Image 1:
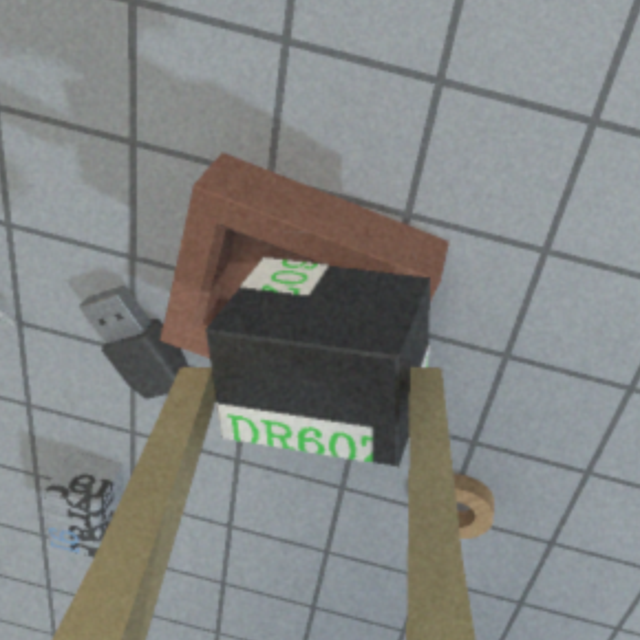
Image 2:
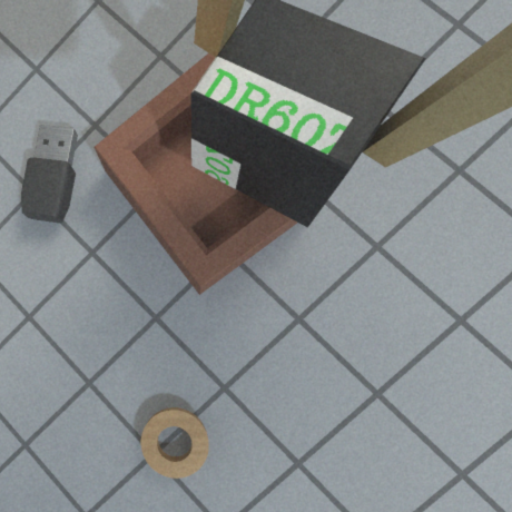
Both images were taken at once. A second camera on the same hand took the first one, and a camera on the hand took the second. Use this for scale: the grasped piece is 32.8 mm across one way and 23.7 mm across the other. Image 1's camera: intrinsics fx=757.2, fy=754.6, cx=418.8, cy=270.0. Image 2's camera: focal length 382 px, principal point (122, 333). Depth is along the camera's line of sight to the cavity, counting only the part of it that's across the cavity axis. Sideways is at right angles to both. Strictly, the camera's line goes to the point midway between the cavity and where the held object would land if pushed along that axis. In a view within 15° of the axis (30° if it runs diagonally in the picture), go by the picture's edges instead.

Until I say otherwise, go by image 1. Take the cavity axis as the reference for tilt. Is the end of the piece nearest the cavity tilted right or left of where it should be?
right
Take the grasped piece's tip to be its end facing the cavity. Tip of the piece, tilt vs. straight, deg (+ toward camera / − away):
-2°
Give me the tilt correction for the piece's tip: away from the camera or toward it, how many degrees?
Toward the camera, 2°
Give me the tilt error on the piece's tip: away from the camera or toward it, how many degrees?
Away from the camera, 2°
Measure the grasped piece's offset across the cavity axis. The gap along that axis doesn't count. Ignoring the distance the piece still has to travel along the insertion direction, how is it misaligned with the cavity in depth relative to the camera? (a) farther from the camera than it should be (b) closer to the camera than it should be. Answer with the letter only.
b
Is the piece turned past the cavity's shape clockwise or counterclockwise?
counterclockwise
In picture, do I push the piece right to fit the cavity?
No
